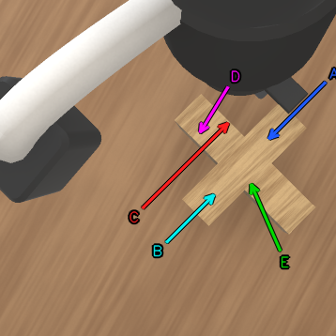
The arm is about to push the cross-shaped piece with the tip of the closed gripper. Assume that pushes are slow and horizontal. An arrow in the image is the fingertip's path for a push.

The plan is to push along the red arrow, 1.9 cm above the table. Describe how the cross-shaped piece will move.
It slides, and turns clockwise by about 30° (seen from above).
